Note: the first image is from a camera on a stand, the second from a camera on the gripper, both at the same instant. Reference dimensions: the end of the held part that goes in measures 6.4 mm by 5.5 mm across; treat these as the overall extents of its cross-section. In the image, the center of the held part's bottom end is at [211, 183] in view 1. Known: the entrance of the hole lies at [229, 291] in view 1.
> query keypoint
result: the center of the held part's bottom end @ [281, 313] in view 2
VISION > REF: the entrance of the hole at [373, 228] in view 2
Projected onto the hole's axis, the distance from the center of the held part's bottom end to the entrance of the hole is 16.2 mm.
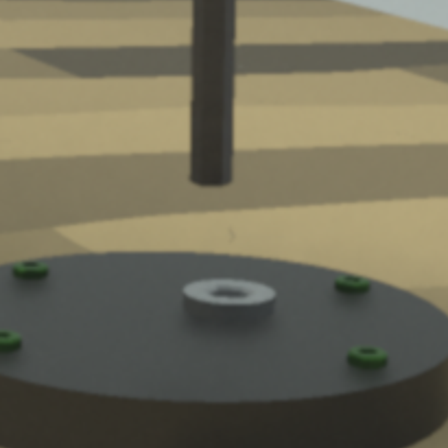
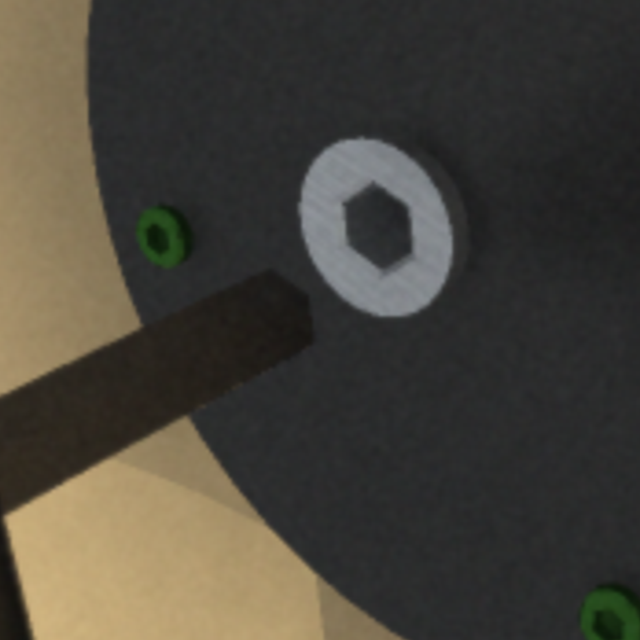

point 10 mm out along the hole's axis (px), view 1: [232, 226]
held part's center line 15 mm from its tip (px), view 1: [212, 82]
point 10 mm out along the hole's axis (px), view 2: [297, 259]
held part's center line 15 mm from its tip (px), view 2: [130, 390]
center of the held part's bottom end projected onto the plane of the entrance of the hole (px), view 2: [407, 257]
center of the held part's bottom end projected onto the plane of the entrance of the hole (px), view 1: [206, 290]

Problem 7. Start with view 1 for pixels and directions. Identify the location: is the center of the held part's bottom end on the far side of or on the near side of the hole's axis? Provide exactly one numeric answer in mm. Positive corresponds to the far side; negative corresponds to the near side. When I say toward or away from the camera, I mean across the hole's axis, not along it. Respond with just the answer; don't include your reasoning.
+0.2

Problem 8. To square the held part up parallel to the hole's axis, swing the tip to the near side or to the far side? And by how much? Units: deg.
1 degree to the far side

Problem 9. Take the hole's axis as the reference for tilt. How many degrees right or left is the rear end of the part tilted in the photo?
2° left.

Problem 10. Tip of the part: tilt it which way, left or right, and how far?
2° to the left

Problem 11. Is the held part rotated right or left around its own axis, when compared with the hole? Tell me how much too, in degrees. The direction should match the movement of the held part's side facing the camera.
1 degree right

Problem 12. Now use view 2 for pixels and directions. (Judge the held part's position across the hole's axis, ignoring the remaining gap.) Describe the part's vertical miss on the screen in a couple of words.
Too far down

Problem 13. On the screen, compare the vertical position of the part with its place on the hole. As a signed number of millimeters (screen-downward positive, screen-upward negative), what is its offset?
+2.9 mm

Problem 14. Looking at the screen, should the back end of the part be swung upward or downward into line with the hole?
upward

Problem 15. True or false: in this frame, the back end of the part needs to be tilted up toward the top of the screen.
True

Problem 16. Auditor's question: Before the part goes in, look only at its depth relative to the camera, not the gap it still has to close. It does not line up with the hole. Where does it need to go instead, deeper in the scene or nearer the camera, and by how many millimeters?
Deeper in the scene, 1.9 mm

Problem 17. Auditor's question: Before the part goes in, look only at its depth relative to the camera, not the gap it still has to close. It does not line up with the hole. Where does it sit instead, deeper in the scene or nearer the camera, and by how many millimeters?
Nearer the camera, 1.9 mm
